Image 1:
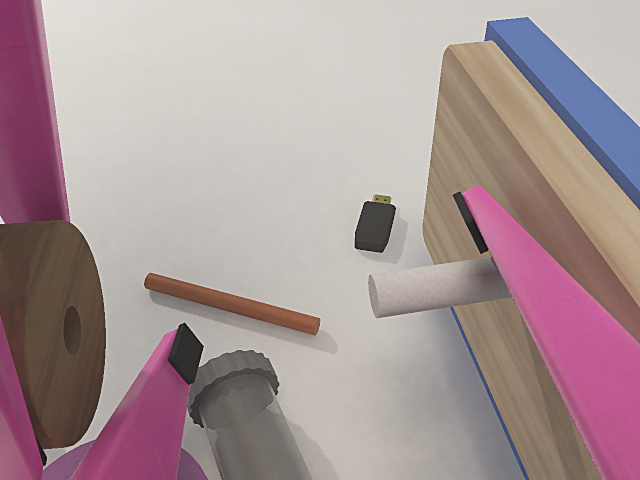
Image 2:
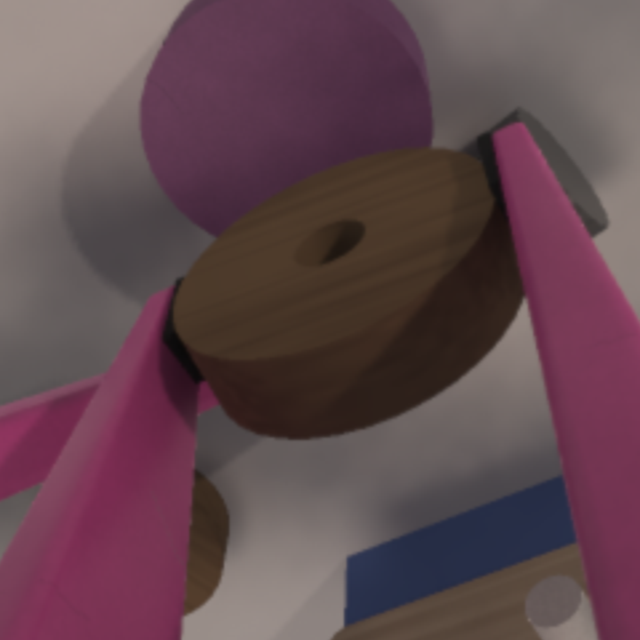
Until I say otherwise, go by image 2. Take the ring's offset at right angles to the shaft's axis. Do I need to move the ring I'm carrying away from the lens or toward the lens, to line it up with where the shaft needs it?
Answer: I need to move it away from the lens.

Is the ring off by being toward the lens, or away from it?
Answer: Toward the lens, 3 mm.

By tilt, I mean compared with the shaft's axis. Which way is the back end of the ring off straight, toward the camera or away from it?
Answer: Toward the camera, by 2°.

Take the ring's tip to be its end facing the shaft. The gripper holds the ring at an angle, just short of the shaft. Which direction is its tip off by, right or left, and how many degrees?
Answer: Left, 5 degrees
